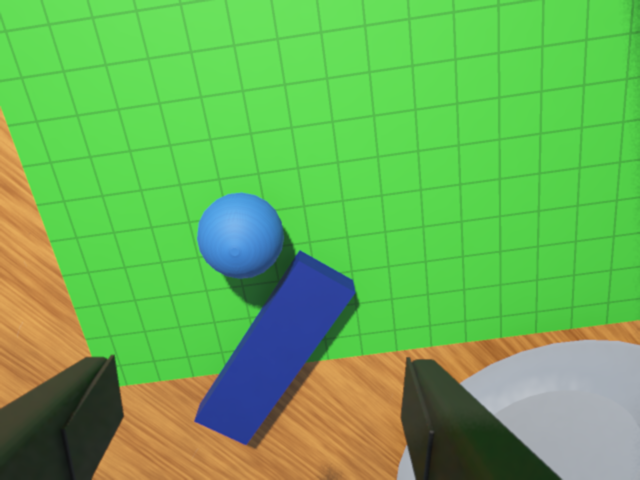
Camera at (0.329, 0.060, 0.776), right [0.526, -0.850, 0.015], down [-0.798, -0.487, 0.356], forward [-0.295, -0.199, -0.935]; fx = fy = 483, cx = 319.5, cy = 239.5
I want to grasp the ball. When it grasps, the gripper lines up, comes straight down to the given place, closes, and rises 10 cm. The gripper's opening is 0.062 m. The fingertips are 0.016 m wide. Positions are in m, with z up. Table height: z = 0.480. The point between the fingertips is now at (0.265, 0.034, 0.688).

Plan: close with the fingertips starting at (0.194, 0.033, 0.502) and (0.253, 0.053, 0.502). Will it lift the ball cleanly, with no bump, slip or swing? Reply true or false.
true
